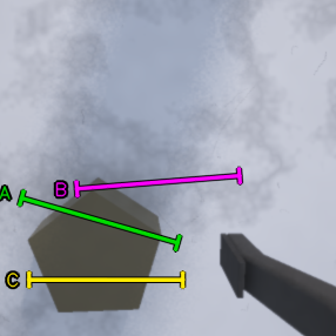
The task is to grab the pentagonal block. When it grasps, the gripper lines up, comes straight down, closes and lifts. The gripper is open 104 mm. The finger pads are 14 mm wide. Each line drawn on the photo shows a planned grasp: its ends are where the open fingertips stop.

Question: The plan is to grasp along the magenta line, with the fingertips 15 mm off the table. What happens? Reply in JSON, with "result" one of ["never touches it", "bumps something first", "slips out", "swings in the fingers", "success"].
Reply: {"result": "bumps something first"}
